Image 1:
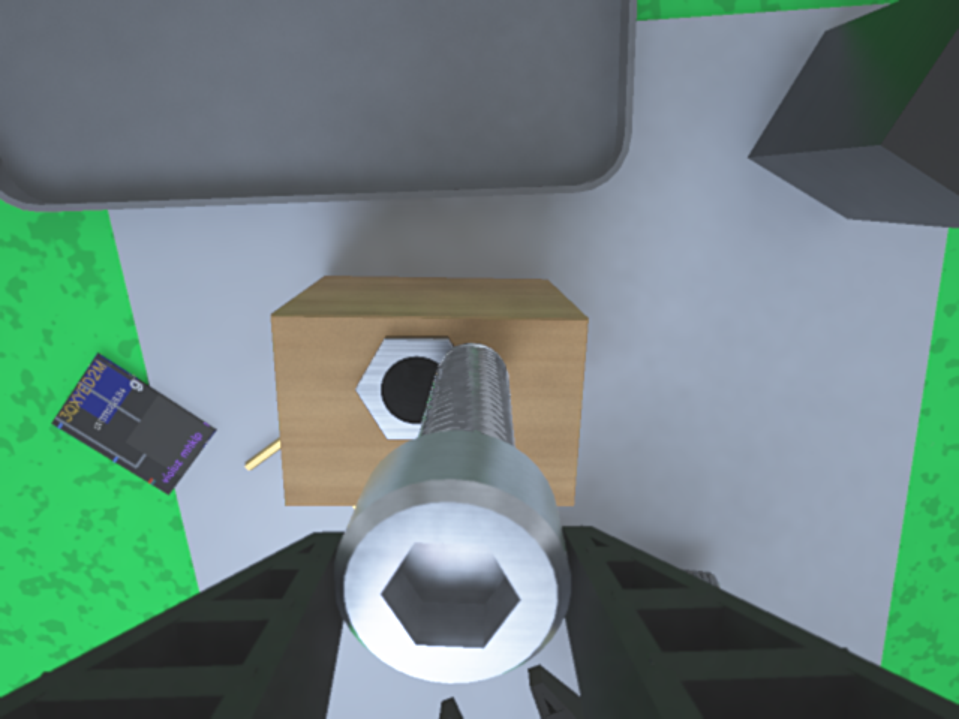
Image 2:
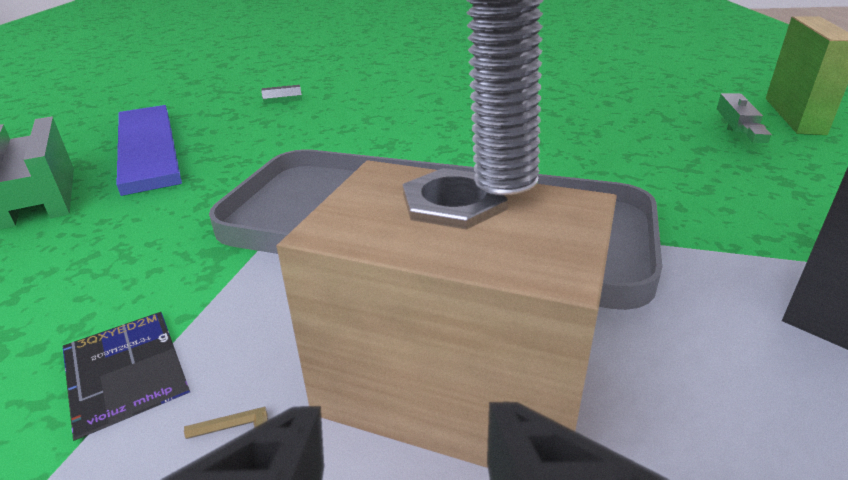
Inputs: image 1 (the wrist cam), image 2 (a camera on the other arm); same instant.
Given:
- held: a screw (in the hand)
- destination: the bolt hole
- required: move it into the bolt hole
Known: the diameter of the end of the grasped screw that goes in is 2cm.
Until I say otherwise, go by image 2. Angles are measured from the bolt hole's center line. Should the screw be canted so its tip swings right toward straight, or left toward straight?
Left
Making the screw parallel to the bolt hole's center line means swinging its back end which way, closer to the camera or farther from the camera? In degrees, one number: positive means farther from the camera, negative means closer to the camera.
-1
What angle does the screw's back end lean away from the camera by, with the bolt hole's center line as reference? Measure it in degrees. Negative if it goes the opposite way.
1
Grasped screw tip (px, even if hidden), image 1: x=472, y=376
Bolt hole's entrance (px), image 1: x=417, y=390
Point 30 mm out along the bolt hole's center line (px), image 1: x=409, y=434
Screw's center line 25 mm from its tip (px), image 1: x=469, y=410
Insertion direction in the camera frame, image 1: [-0.04, -0.28, 0.96]
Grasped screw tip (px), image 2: x=506, y=181
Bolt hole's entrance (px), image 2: x=453, y=190
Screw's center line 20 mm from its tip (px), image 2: x=505, y=119
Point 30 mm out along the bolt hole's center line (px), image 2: x=454, y=96
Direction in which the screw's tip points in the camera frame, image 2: [0.09, 0.85, 0.52]
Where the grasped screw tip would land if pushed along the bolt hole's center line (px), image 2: x=506, y=190
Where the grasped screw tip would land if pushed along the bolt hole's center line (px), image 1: x=472, y=373
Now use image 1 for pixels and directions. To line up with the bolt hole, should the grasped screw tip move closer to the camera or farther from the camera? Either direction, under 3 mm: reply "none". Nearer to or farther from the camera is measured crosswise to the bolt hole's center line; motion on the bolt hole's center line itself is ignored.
Farther
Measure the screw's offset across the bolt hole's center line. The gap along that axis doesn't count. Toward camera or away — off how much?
5.6 mm toward the camera.
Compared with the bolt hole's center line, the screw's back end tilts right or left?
Left
